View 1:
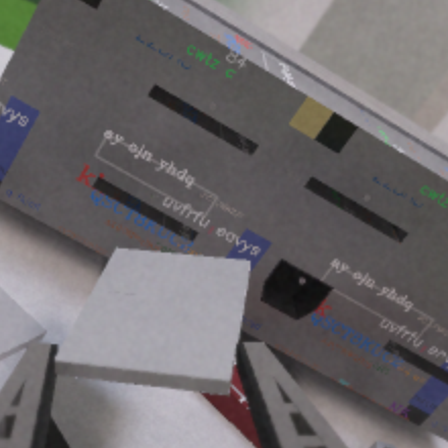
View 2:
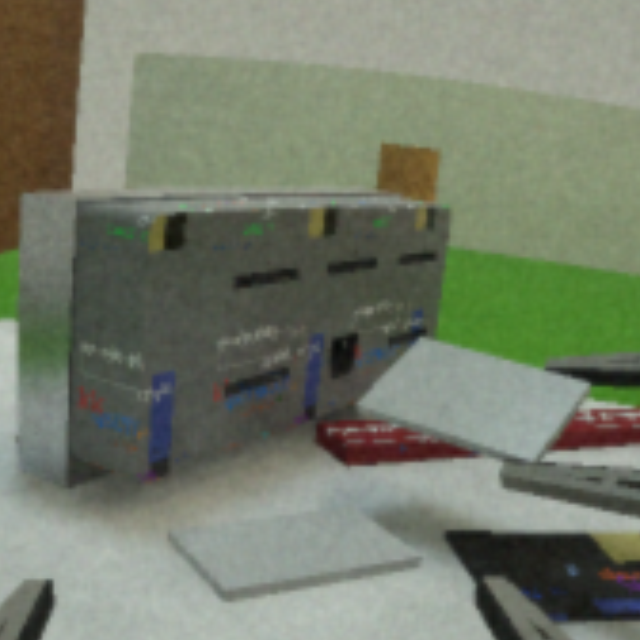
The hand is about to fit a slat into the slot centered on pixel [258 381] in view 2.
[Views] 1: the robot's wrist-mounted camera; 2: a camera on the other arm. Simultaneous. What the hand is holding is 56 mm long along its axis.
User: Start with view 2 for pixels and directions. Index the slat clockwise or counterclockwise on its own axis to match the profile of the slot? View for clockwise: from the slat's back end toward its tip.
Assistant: clockwise

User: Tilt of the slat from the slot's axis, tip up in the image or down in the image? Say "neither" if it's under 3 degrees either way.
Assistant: neither

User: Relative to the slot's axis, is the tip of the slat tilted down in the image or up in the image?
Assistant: up

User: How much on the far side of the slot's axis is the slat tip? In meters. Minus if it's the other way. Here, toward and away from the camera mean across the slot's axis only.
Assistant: 0.0043

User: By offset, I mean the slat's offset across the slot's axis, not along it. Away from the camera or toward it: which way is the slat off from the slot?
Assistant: away

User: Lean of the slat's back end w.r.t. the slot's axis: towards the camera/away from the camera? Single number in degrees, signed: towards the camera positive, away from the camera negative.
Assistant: 8

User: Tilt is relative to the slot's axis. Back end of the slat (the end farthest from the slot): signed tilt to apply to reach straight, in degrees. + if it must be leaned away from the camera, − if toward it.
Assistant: 8°
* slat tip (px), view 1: [182, 259]
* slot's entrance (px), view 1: [145, 210]
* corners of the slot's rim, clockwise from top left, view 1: [98, 176], [199, 232], [191, 242], [91, 187]
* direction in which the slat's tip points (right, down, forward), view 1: [0.18, -0.36, 0.92]
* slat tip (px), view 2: [390, 373]
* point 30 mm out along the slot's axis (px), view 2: [342, 404]
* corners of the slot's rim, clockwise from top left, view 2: [225, 384], [289, 366], [288, 378], [224, 397]
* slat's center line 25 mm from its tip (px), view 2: [463, 395]
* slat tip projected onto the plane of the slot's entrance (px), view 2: [275, 345]
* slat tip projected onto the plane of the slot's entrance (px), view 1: [186, 195]

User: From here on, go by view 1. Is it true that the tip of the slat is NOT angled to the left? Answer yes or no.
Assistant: yes

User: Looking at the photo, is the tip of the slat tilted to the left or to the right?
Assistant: To the right.
